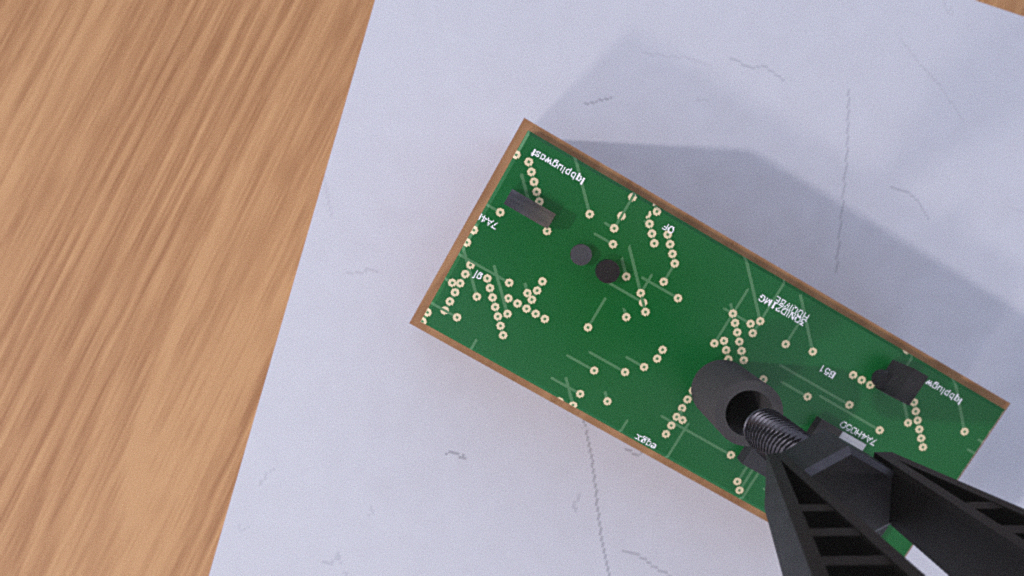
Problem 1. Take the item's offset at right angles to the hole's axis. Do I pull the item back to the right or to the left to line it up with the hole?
right
